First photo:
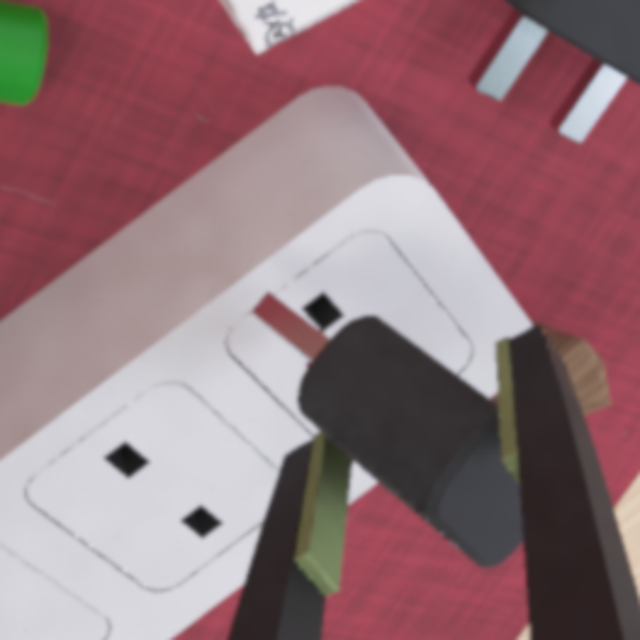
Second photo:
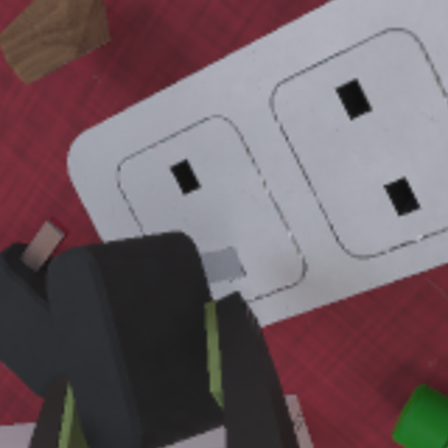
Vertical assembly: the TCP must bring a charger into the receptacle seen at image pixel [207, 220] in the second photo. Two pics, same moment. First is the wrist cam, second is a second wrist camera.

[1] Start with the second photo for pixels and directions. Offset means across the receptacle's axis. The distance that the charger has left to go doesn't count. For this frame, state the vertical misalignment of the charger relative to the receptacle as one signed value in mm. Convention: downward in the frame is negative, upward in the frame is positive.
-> -15.0 mm
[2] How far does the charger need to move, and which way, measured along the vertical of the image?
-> 15.0 mm toward the top
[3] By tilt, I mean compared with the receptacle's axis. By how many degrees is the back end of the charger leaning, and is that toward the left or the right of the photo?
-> 25°, toward the left.
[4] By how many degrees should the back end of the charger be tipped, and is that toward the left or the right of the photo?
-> 25°, toward the right.
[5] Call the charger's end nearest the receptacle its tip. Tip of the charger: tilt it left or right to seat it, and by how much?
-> Left by 25°
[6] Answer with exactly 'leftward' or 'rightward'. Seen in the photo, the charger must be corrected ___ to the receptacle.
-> leftward
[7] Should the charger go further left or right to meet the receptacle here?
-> left
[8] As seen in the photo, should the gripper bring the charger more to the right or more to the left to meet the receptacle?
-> It should bring it more to the left.
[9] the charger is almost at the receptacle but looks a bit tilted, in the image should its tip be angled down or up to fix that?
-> its tip should be angled up.
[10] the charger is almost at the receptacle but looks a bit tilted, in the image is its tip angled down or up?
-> its tip is angled down.
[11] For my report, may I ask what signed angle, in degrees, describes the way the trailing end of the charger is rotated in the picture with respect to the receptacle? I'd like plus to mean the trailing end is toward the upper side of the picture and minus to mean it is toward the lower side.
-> +7°
